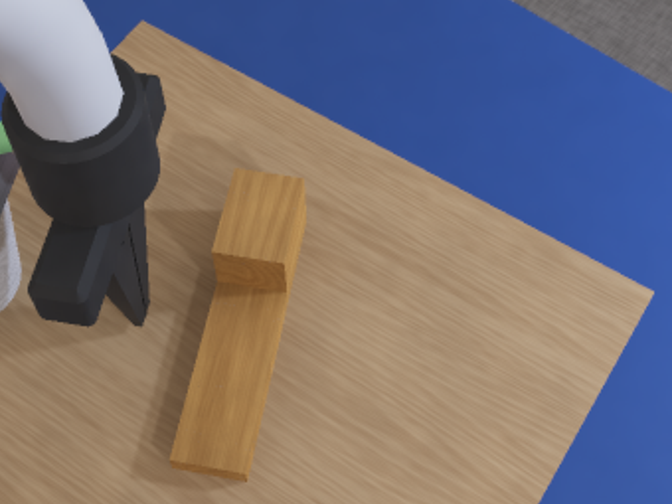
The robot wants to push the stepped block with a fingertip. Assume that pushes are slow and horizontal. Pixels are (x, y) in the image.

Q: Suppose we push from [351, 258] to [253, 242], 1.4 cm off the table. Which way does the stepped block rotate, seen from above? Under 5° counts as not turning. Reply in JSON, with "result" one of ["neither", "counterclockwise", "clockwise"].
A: {"result": "counterclockwise"}
